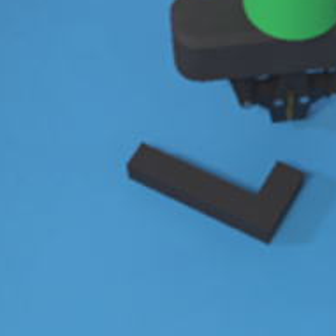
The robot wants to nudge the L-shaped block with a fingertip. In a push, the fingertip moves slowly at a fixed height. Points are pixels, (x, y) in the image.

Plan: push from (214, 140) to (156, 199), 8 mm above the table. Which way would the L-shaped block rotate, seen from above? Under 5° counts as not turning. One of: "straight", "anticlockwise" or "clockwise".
anticlockwise
